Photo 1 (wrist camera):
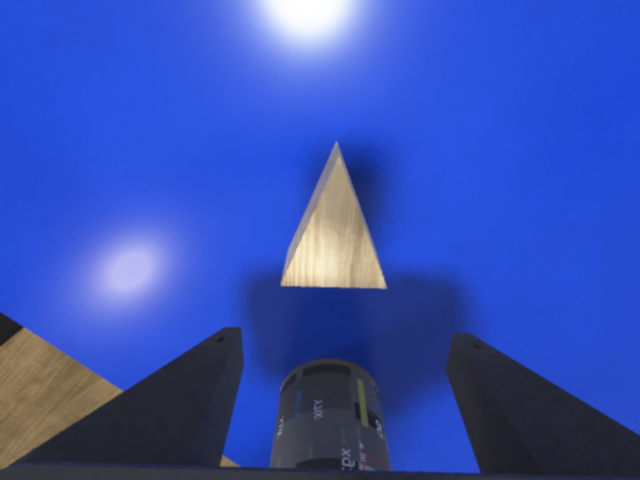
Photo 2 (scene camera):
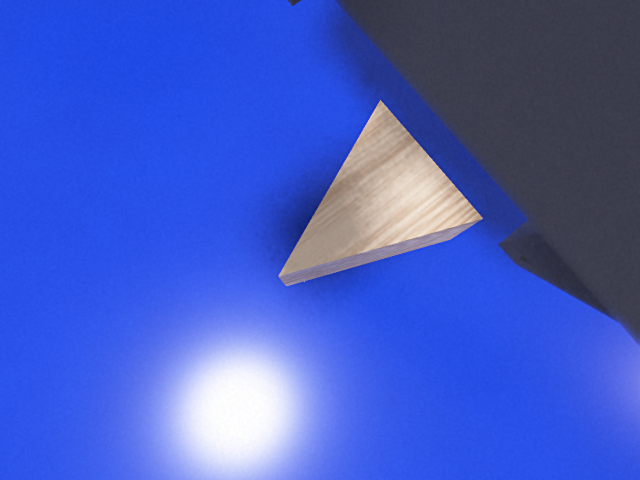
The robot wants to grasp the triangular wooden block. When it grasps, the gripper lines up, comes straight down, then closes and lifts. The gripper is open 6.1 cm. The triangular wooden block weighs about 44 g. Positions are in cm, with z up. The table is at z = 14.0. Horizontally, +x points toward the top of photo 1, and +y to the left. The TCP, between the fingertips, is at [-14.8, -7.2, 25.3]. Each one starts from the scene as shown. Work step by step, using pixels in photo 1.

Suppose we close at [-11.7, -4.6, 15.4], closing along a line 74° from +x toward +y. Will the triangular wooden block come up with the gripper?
Open fingertips: [228, 150] and [343, 184]
Their height above the table: 1.4 cm
Way in: a finger hits the triangular wooden block at [341, 214].
Answer: No.

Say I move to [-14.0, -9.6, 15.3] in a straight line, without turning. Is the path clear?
Path of the gripper's tip: [345, 349] to [381, 208]
Height above the table: 11.3 cm to 1.3 cm
After 7.6 cm, a finger hits the triangular wooden block at [301, 244].
Answer: No
